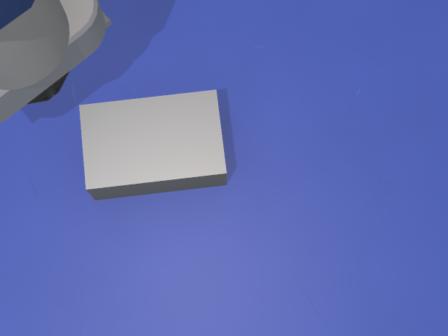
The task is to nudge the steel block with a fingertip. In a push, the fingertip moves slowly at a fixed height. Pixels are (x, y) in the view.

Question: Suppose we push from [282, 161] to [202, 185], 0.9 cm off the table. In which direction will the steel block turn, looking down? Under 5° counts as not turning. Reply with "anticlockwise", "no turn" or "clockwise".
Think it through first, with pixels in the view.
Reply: In the view, it goes mostly left.
The center of mass is at [154, 146].
The push's line passes below the center of mass.
Pushing left, below the center of mass, turns it clockwise.
Answer: clockwise
